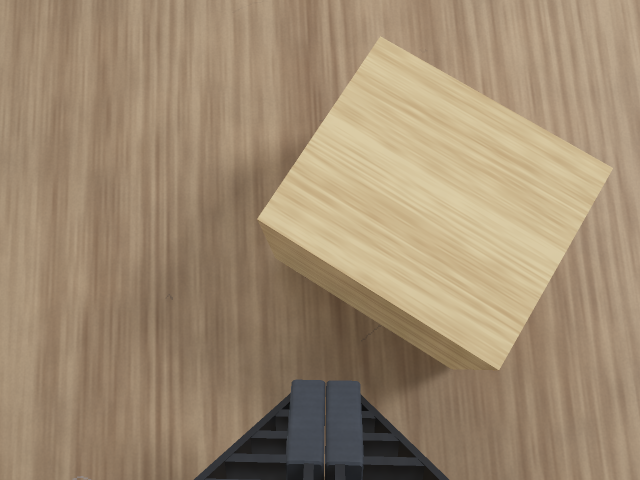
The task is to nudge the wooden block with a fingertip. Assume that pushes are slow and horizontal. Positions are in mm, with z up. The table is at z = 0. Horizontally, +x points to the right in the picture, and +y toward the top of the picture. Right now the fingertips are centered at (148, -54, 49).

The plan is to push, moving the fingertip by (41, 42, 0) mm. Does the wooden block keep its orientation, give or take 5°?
No.
